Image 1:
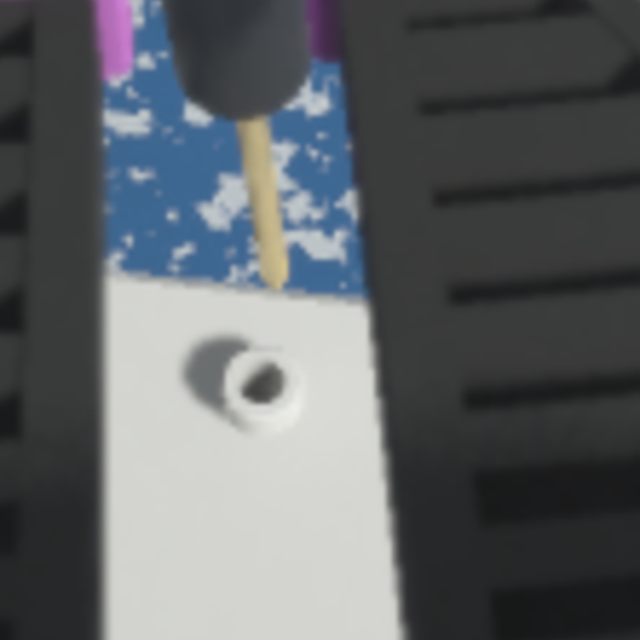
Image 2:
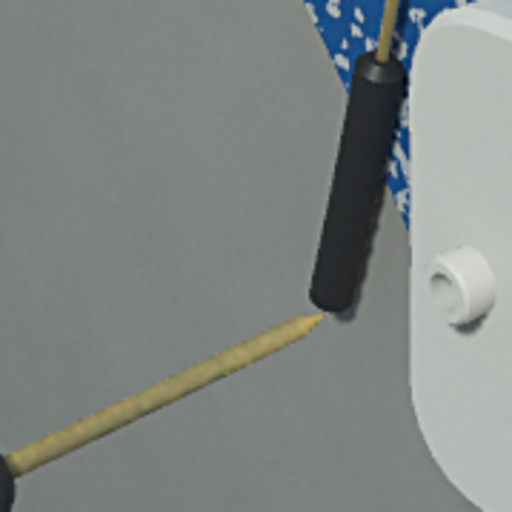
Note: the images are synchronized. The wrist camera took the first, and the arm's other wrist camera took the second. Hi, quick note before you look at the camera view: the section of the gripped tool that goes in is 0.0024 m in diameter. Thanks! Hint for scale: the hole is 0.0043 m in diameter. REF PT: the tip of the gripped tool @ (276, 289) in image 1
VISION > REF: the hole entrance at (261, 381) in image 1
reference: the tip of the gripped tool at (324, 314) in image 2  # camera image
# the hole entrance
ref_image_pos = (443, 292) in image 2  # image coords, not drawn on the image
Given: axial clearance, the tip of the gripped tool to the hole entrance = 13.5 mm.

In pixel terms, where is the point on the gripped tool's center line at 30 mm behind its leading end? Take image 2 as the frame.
(75, 436)
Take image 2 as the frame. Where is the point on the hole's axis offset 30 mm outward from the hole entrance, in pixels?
(209, 395)
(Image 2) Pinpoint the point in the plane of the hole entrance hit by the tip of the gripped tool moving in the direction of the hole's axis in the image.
(423, 271)
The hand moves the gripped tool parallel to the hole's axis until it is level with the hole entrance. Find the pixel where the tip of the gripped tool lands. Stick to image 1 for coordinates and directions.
(277, 349)
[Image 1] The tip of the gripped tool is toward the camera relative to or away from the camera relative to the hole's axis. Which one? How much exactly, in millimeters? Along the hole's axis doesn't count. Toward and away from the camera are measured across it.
away, 3.0 mm
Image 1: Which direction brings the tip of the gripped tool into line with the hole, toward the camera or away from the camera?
toward
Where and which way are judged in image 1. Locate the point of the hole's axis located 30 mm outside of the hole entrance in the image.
(256, 240)
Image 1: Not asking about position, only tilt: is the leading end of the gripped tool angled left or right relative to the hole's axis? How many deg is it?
right, 2.8°
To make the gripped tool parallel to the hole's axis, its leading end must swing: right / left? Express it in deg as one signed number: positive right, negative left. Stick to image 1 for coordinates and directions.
-2.8
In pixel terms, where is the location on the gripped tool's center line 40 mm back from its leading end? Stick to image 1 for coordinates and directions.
(243, 61)
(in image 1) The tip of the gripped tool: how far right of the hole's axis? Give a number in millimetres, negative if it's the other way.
1.5
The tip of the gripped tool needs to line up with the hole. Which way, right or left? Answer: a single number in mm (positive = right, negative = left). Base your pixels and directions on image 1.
-1.5
